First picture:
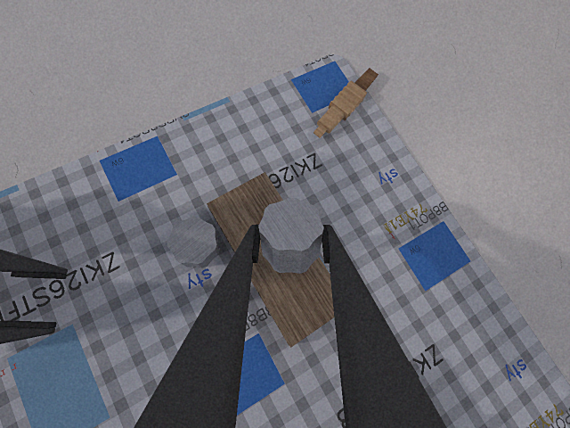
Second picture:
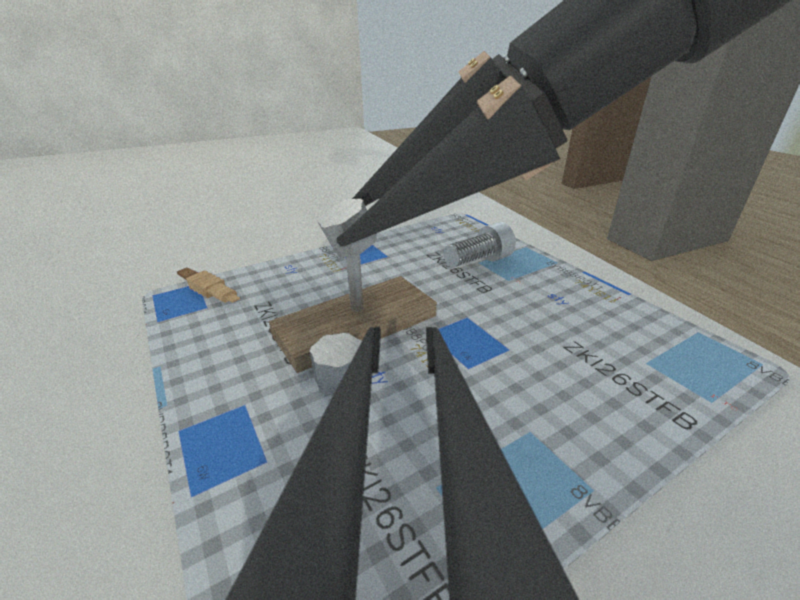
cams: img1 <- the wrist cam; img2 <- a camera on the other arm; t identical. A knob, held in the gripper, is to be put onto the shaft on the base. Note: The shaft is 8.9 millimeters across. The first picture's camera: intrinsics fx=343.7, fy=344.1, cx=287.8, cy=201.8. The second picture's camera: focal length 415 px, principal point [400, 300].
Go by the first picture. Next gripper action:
Tilt the knob's upper end 6° to the right and 20° toward the bottom of the picture, pivoting on its bottom. Move the knob 2.8 mm toward the top of the picture. Then guide it straight on.
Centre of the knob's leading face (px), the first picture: [291, 248]
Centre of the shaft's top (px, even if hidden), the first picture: [289, 245]
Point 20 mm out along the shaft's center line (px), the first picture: [293, 238]
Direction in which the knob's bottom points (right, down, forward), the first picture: [0.00, 0.60, 0.80]
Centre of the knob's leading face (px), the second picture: [356, 243]
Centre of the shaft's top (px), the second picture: [352, 255]
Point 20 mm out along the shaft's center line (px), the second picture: [350, 225]
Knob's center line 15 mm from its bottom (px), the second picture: [345, 222]
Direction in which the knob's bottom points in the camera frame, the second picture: [0.36, 0.72, 0.60]
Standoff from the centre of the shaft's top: 8.3 mm
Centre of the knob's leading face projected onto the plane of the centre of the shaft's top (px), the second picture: [357, 255]
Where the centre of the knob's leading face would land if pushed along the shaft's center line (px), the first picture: [289, 250]
